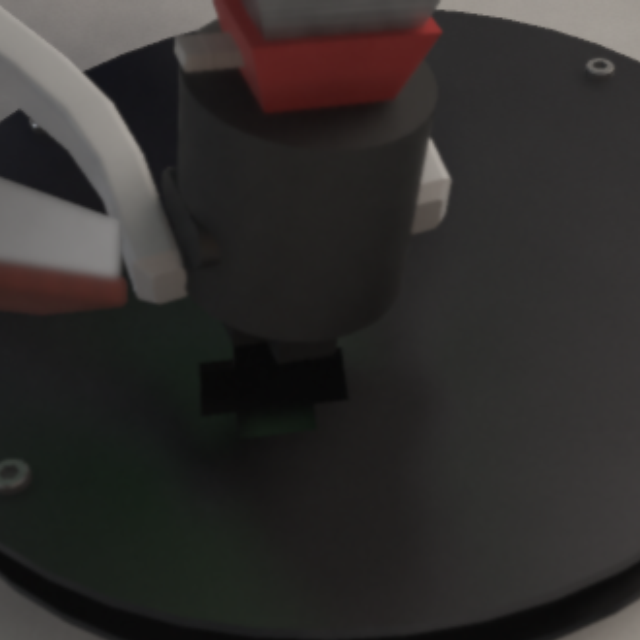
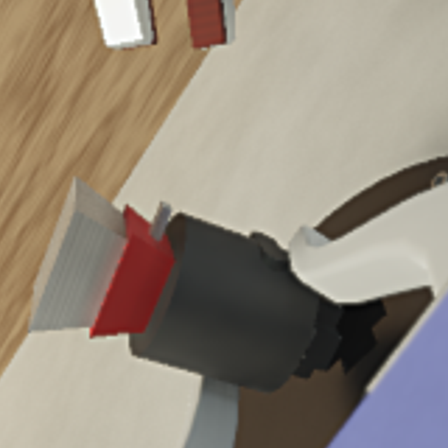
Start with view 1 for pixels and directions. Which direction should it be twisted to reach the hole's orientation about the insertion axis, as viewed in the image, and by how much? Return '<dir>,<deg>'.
clockwise,16

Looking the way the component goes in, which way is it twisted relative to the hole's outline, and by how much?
Counterclockwise, 16°

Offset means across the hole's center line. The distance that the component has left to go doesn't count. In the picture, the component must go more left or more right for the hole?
More left

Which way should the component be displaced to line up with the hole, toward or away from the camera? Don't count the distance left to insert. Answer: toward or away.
toward

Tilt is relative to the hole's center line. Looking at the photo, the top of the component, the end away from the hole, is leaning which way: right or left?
right

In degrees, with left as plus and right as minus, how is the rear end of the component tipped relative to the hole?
-10°
